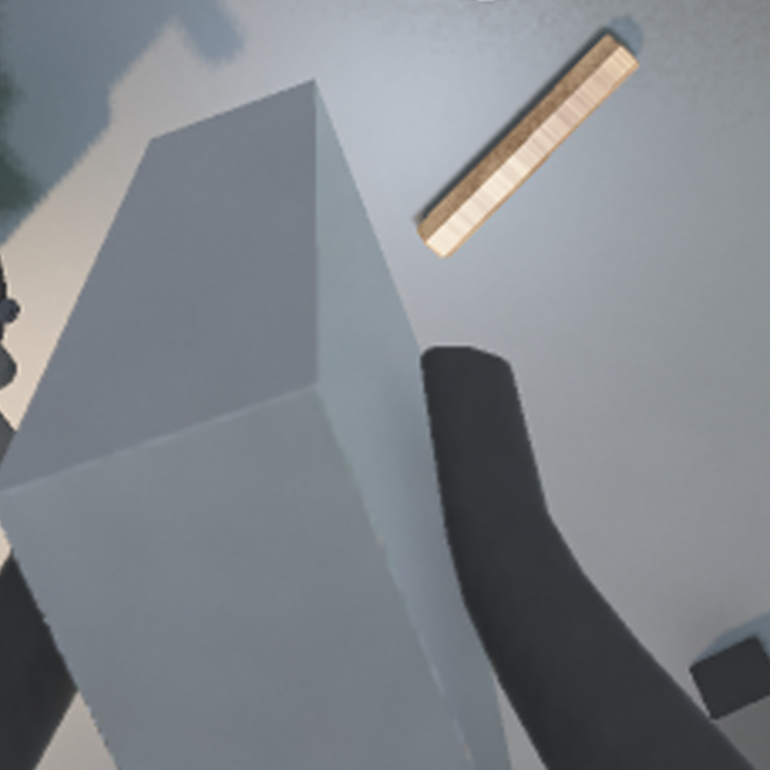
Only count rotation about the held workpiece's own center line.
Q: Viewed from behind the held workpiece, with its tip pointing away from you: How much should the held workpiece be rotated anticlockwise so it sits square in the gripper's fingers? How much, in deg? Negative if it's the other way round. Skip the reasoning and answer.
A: -21
